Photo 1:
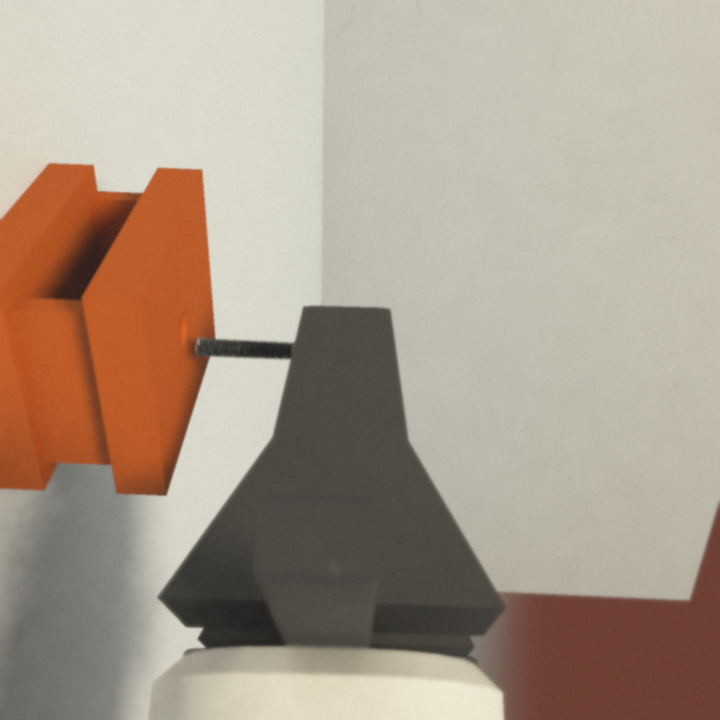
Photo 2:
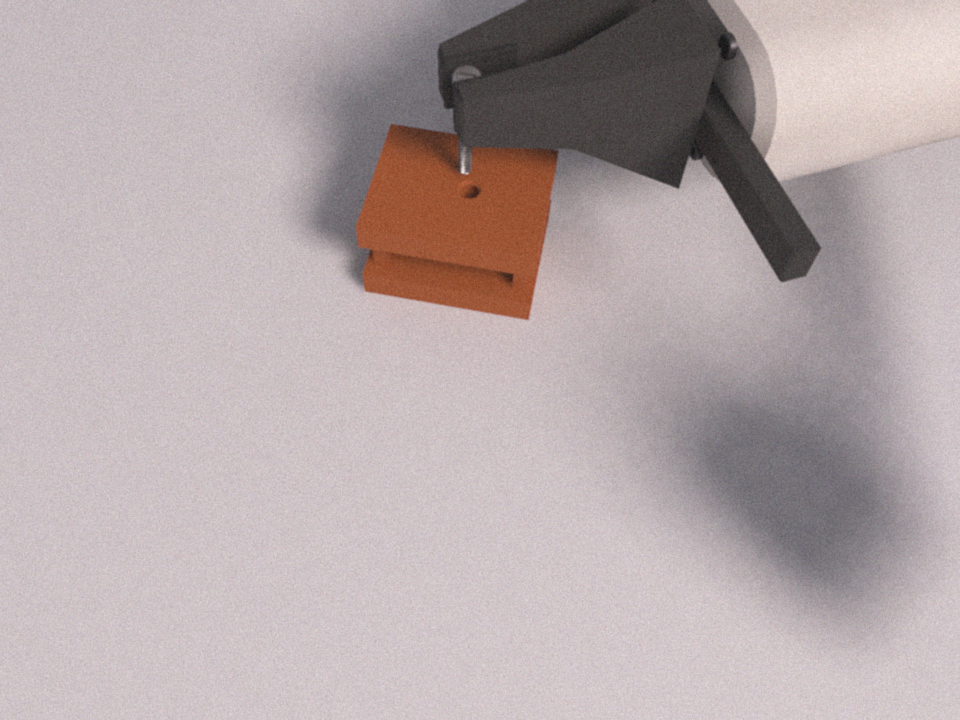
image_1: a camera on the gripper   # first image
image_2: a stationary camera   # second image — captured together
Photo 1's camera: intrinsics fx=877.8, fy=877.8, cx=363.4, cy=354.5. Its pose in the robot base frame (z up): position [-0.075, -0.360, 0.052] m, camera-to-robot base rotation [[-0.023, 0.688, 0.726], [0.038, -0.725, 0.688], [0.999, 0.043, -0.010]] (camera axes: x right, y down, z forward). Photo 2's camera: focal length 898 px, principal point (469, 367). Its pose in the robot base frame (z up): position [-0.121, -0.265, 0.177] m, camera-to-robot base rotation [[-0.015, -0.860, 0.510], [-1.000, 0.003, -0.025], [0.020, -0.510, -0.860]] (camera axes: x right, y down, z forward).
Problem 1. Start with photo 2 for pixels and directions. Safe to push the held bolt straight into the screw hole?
Not yet. Shift the held bolt 1.1 mm right and 4.5 mm to the near side. Then push it straight in.
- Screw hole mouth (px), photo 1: (182, 329)
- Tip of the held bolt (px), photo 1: (197, 347)
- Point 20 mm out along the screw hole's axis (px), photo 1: (319, 335)
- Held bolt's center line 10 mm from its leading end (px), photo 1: (263, 349)
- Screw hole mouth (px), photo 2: (469, 189)
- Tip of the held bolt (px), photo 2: (464, 169)
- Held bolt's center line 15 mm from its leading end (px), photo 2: (465, 120)
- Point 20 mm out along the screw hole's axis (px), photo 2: (471, 123)
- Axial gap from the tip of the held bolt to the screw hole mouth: 1.4 mm
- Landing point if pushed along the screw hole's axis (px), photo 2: (464, 174)
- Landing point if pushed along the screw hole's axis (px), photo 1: (187, 346)
